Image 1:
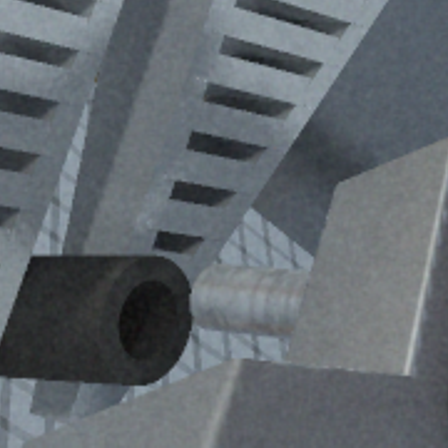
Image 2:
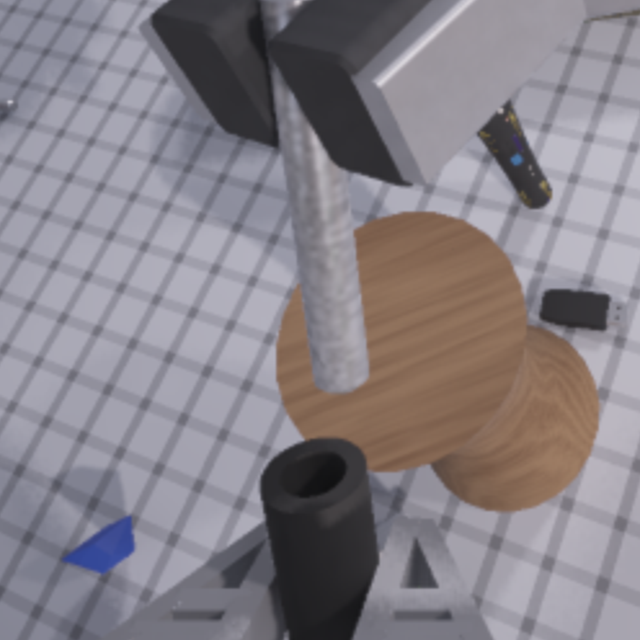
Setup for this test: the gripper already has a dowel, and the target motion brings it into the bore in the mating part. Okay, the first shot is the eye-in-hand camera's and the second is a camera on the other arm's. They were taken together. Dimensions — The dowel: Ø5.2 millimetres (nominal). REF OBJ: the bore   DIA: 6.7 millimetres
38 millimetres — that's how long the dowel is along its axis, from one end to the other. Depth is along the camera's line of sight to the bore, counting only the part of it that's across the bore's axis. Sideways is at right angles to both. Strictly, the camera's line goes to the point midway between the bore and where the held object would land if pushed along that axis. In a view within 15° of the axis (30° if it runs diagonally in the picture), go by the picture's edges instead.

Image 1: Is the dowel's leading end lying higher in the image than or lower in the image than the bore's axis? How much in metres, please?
higher, 0.0020 m

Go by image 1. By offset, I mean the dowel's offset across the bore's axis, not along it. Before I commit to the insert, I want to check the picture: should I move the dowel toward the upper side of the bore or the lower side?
Move it toward the lower side in the picture.

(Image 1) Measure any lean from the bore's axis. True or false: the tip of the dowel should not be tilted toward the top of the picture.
True

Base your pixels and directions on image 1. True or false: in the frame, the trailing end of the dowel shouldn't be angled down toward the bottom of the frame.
True

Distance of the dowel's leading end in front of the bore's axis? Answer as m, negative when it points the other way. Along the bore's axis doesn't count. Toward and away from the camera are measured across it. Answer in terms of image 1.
+0.0047

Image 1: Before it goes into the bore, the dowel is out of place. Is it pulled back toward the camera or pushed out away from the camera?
Pulled back
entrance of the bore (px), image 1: (148, 319)
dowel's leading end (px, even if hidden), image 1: (208, 295)
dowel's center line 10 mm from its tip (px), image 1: (291, 304)
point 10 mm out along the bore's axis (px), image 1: (223, 322)
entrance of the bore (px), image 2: (313, 473)
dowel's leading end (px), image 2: (342, 382)
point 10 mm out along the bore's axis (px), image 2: (301, 394)
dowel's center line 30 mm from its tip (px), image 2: (303, 78)
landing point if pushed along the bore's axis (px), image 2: (356, 485)
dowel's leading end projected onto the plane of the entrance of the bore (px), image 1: (110, 294)

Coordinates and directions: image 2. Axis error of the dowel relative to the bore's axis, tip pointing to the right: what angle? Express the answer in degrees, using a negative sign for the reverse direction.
0
